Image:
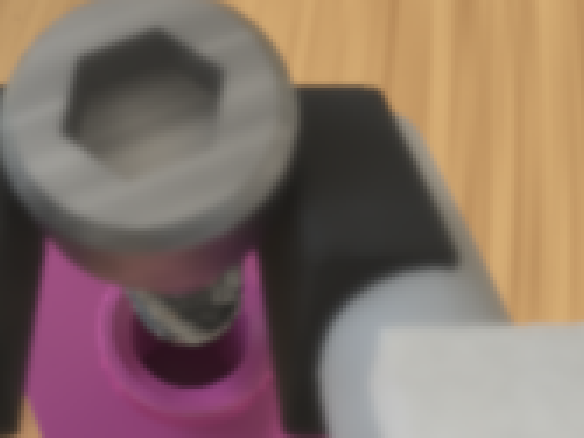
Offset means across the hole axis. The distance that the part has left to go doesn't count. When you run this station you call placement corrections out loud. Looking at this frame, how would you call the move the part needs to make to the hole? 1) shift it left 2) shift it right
2
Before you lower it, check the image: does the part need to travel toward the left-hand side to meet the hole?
No
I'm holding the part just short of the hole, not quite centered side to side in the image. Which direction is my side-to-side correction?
Rightward.
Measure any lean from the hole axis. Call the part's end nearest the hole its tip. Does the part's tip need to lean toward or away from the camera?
It needs to lean toward the camera.
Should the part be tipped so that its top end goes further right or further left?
right
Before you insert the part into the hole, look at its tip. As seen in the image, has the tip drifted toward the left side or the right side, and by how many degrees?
The right side, 5 degrees
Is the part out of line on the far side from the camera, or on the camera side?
On the far side from the camera, 2.2 mm.
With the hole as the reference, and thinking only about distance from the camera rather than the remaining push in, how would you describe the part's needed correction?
Closer to the camera
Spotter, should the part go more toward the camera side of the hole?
Yes
